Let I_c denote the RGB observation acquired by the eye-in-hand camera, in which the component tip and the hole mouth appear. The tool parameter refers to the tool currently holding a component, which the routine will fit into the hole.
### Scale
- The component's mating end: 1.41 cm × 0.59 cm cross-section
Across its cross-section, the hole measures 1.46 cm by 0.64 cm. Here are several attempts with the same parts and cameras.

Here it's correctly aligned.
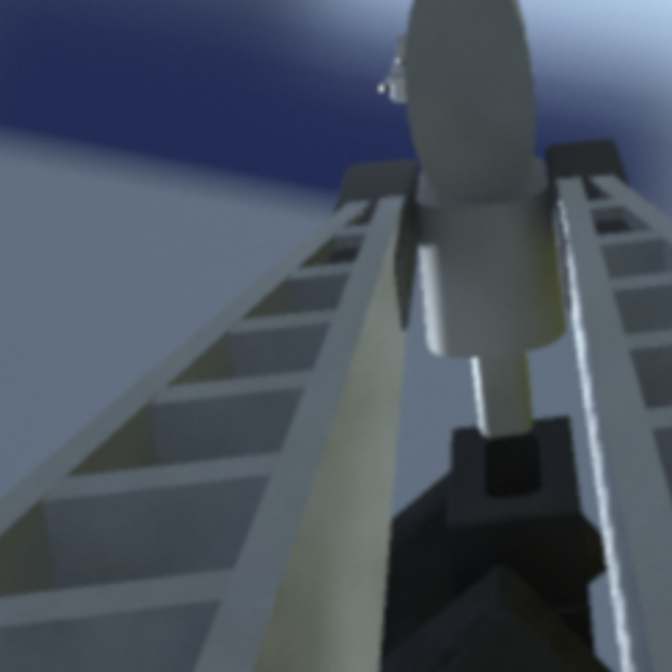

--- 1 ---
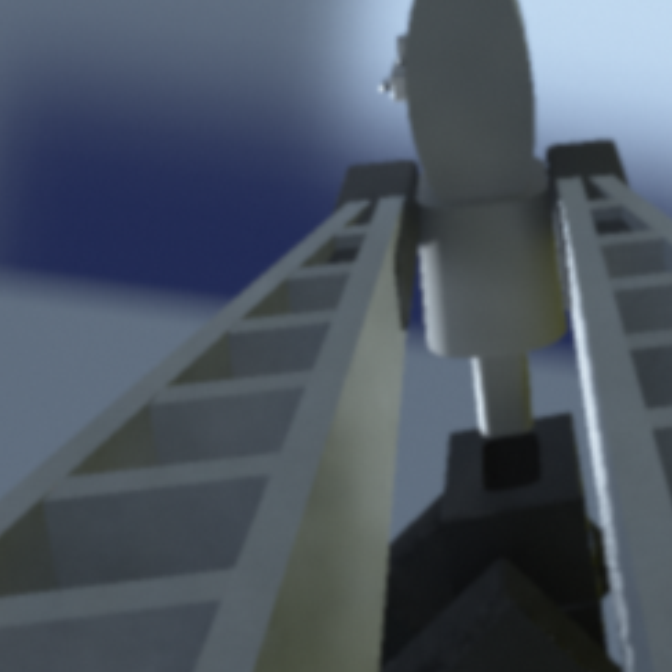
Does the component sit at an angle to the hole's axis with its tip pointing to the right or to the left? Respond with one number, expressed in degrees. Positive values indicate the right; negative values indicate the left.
-3

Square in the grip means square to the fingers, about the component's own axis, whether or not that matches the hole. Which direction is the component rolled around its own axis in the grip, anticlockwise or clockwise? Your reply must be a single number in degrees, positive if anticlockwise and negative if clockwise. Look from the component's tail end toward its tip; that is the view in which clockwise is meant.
0

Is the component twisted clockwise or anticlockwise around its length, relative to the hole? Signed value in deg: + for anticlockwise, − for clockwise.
0

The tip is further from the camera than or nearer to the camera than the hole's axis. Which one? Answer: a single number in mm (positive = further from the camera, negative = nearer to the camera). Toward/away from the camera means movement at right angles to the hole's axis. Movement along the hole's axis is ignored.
7.5

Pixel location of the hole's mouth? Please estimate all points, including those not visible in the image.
(510,460)

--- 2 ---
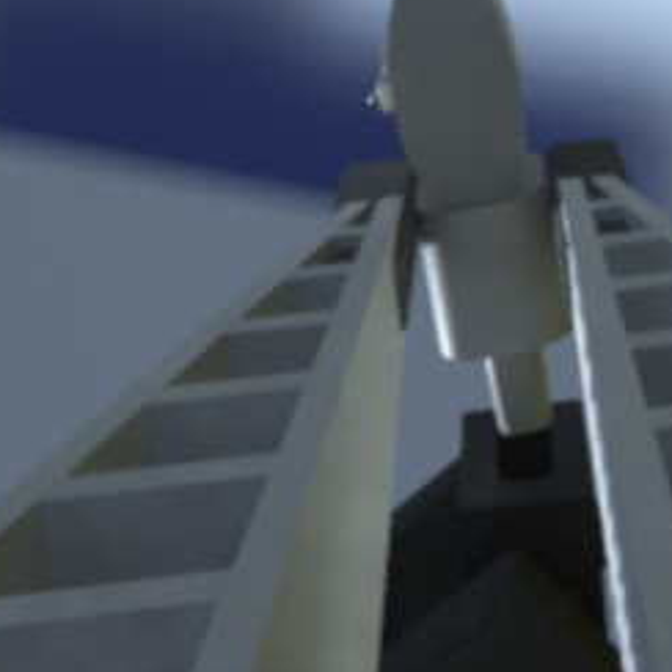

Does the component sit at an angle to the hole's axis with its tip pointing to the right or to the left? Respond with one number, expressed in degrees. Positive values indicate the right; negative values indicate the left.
5

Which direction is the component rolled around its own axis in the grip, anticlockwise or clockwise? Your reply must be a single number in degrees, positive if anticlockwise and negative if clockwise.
0

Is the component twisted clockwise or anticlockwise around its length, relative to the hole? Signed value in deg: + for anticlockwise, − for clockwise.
0

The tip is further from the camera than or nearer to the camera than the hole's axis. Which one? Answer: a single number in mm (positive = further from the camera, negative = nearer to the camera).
2.1

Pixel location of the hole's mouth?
(524,448)

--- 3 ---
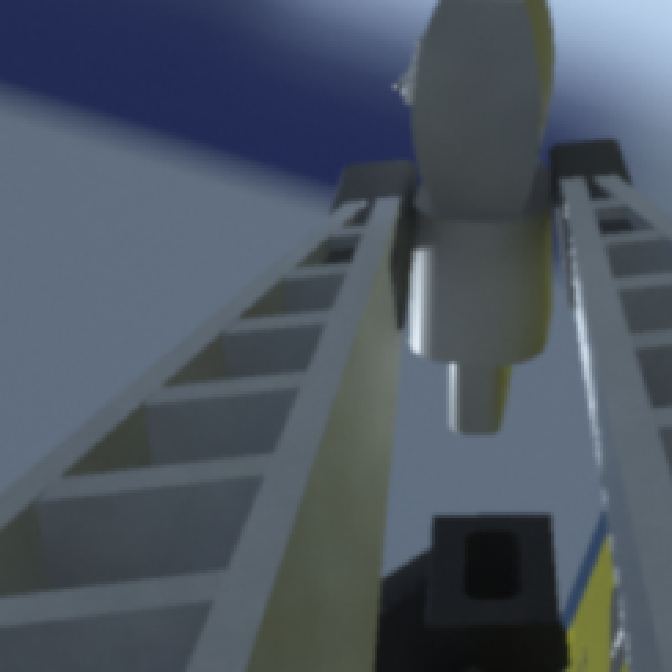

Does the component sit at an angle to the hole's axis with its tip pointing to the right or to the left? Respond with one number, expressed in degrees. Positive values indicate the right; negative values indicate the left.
0

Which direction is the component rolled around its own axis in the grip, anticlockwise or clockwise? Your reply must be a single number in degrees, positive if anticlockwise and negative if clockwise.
-8

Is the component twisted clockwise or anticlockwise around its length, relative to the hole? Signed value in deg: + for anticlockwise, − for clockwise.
-7

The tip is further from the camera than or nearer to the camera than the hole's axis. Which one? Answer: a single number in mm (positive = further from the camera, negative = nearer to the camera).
4.5

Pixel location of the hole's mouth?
(492,563)

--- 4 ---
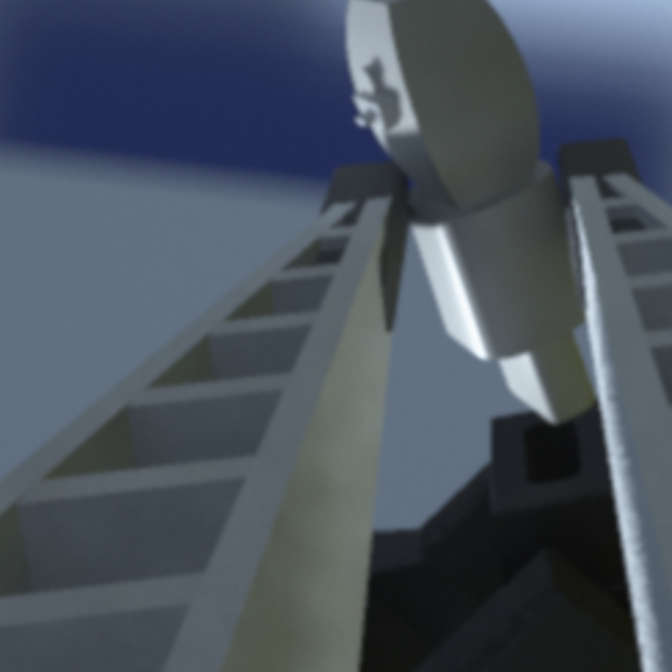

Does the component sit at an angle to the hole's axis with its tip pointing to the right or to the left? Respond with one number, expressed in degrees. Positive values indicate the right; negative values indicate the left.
9

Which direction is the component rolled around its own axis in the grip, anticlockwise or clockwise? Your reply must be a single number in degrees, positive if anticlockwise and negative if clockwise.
24

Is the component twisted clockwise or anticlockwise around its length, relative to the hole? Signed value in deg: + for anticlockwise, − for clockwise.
23

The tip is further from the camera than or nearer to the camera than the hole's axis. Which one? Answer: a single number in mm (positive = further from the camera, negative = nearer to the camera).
-1.6

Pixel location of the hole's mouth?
(551,450)

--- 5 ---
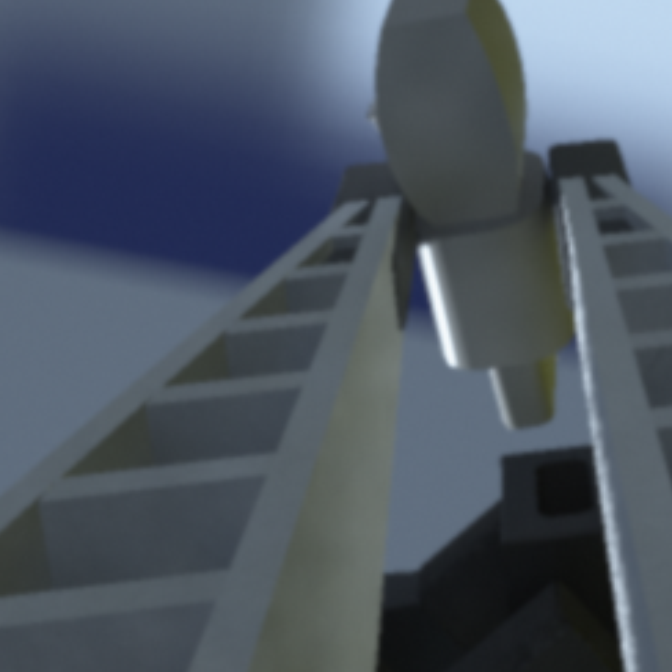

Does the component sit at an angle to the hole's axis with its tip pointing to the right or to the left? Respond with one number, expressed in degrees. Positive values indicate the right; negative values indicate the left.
7

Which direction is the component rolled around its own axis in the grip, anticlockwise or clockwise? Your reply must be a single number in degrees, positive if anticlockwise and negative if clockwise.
-6

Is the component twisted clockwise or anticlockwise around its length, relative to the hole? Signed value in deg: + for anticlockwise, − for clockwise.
-6

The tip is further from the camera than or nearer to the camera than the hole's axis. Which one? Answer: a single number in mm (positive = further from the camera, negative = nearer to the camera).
4.4

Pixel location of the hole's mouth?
(563,486)

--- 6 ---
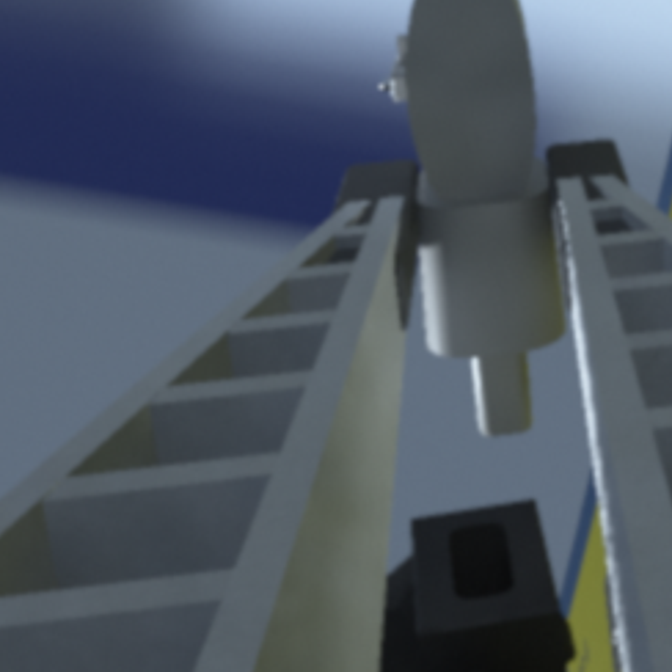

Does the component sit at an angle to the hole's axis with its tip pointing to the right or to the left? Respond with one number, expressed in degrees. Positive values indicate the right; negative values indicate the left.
0

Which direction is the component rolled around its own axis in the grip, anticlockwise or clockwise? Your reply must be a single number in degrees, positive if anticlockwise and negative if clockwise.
0

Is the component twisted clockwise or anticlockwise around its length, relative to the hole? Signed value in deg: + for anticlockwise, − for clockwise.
-5

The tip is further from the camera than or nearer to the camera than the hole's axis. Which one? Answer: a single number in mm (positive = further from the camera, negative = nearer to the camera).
10.7

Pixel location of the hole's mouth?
(480,559)

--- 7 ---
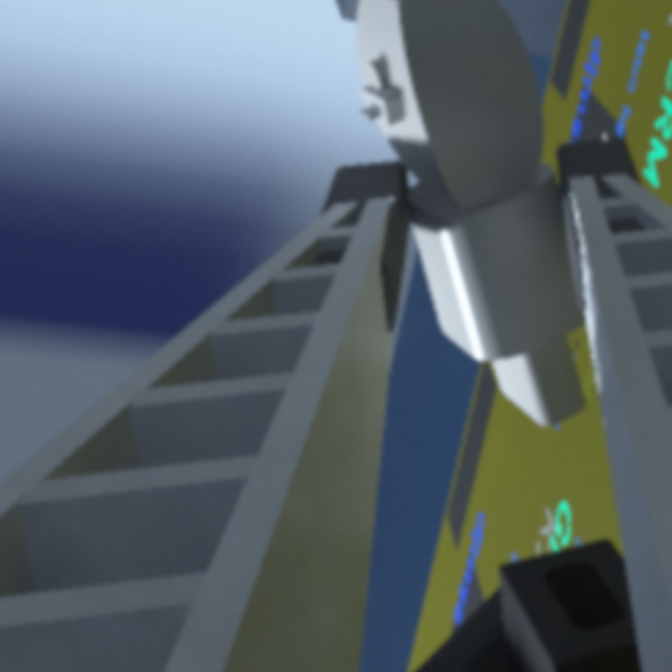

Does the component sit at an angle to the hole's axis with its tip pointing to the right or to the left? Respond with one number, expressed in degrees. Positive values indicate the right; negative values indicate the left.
11

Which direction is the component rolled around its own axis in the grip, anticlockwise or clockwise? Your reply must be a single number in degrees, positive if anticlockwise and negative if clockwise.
22

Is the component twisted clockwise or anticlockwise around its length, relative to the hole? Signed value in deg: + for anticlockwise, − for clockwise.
7

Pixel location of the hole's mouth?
(583,594)
